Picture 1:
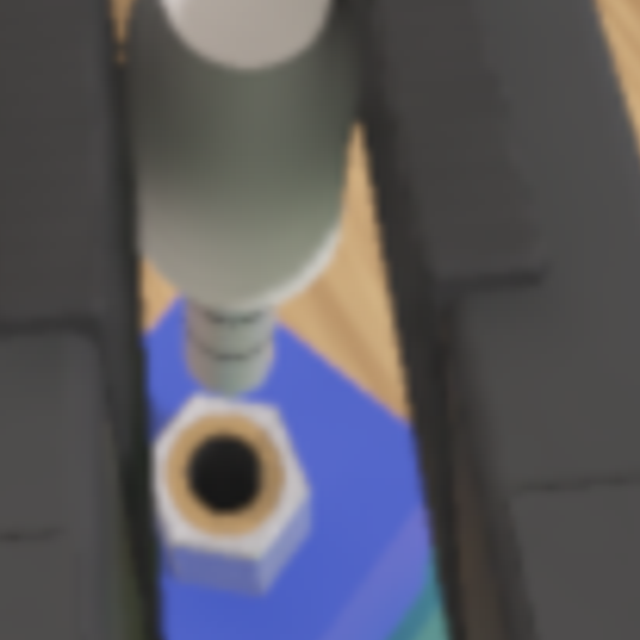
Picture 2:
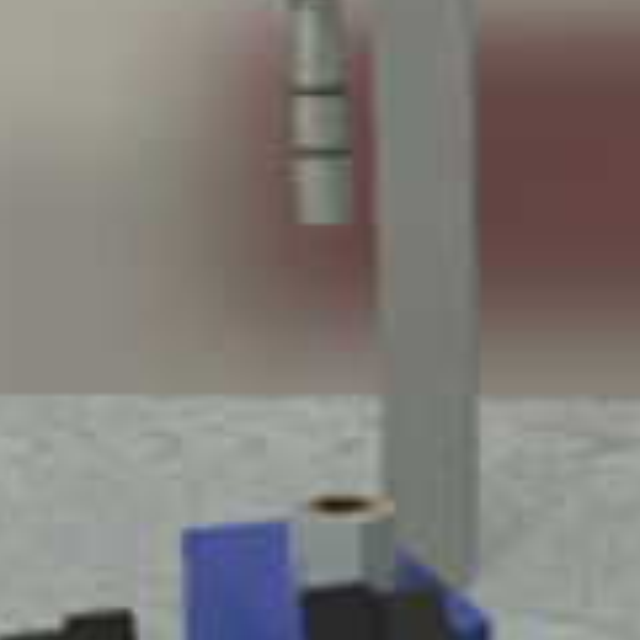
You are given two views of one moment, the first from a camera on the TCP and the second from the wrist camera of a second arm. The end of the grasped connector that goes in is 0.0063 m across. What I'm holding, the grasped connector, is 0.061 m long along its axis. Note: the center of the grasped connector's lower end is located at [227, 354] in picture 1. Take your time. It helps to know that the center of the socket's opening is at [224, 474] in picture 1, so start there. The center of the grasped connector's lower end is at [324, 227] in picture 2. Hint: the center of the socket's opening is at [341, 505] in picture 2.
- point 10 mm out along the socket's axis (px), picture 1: [220, 440]
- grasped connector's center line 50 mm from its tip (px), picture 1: [241, 73]
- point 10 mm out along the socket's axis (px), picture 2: [341, 428]
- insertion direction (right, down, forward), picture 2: [0.04, 0.98, 0.17]
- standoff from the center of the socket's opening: 35.5 mm
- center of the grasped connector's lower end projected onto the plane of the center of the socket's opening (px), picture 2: [330, 506]
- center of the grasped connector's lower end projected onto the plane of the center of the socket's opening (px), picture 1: [241, 486]

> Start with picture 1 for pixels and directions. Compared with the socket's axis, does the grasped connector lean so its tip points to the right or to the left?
left

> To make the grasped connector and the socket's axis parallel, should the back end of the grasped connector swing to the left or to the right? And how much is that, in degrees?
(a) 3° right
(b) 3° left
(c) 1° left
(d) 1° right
b

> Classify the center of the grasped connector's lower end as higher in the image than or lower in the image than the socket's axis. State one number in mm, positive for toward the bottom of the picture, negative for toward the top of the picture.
1.0

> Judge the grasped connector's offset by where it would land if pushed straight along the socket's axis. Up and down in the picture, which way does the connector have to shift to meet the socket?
Up

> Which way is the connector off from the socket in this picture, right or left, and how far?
Right, 1.3 mm

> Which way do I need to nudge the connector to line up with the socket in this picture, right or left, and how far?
Left, 1.3 mm

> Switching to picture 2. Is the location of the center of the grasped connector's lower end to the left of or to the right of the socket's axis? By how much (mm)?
left, 1.5 mm
